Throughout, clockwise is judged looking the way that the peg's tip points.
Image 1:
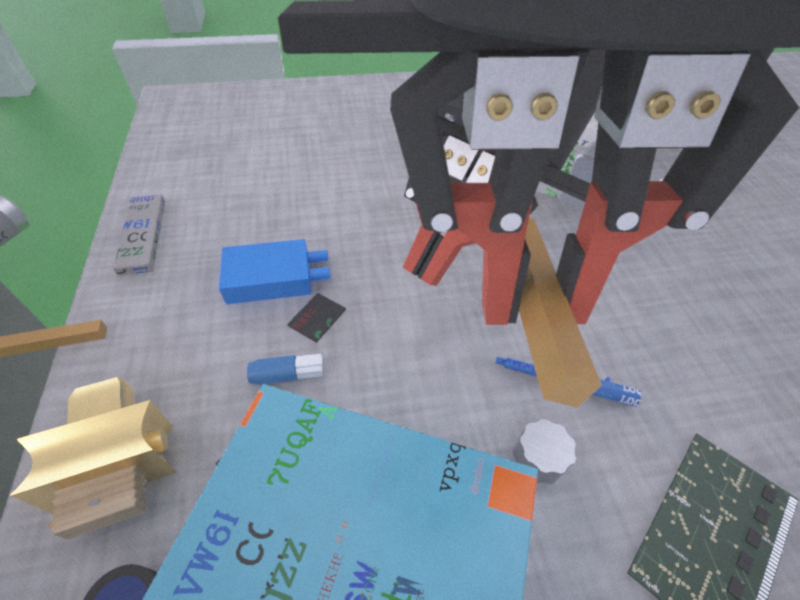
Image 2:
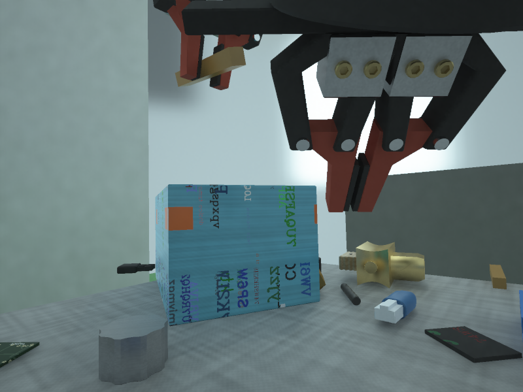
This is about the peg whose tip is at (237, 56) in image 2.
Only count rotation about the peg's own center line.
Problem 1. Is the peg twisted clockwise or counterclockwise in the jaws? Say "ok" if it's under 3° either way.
Clockwise
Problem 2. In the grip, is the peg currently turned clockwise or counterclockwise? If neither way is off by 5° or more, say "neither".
Clockwise
